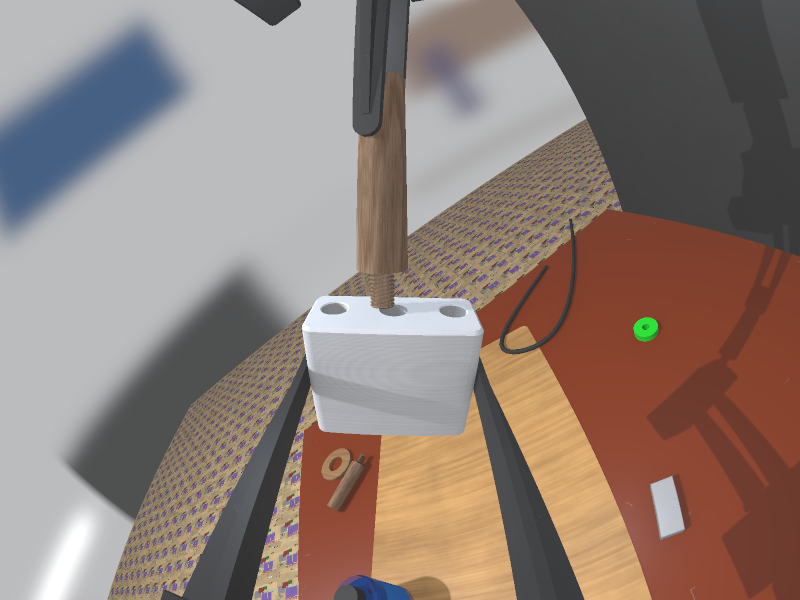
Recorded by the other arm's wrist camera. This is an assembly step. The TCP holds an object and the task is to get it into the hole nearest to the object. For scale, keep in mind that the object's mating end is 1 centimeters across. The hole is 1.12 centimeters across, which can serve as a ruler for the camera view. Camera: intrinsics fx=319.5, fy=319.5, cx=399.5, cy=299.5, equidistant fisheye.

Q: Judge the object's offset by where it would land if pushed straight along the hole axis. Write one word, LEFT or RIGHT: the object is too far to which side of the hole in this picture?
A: LEFT

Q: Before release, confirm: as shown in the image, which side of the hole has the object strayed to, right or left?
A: Left

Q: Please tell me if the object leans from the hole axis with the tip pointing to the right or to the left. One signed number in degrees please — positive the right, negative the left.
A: 0.8

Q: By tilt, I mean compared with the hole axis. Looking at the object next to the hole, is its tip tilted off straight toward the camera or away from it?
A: Its tip is tilted off toward the camera.

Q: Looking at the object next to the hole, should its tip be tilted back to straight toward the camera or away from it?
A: Its tip should be tilted back away from the camera.

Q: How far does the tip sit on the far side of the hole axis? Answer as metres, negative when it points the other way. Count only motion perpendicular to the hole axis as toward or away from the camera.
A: 0.000

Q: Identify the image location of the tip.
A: x=382, y=305

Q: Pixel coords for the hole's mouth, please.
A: x=393, y=309

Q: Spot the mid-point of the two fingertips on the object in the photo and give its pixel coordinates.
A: x=378, y=142

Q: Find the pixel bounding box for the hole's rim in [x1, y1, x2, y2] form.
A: [380, 303, 407, 315]

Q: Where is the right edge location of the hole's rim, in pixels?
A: x=407, y=309

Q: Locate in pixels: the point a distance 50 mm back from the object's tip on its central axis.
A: x=381, y=179

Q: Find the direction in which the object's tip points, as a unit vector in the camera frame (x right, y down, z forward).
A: [0.00, 0.96, 0.27]

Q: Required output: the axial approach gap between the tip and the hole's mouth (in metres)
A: 0.001 m

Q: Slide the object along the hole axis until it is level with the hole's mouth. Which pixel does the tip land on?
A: x=382, y=308
